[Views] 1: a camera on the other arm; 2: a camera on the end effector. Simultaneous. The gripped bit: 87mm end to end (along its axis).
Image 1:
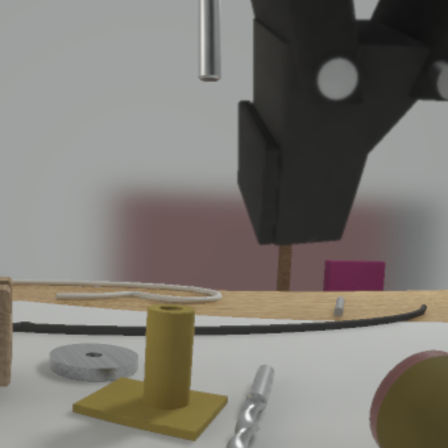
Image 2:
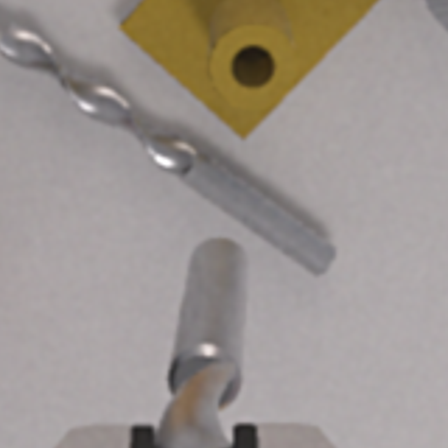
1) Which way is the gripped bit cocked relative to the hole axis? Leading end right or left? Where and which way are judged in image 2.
Right

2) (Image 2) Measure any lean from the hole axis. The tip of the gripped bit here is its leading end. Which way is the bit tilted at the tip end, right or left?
Right

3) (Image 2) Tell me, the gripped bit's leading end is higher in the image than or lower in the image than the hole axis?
Lower

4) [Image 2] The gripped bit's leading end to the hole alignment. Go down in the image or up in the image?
Up

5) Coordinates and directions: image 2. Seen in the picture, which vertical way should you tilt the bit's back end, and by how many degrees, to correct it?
Down, 2°

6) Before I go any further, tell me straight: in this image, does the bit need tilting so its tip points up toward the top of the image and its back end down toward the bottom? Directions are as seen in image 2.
Yes

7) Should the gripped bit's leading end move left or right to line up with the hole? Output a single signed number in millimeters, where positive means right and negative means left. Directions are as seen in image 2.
5.9
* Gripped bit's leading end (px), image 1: (209, 79)
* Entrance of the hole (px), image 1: (171, 308)
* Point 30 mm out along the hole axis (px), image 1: (175, 221)
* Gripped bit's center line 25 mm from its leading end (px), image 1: (209, 13)
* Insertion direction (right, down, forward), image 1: [-0.04, 1.00, 0.01]
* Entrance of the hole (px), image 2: (252, 66)
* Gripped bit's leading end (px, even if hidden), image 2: (219, 263)
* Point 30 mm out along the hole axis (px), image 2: (256, 107)
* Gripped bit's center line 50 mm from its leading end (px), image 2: (198, 427)
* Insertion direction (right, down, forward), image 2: [0.02, -0.32, 0.95]
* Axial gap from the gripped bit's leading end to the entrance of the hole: 79.8 mm
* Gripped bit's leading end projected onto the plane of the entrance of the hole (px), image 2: (221, 110)
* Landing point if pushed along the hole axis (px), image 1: (200, 310)

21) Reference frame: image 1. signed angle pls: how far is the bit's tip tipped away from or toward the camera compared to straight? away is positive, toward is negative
+3°

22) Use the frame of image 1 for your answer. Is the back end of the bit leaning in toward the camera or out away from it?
toward
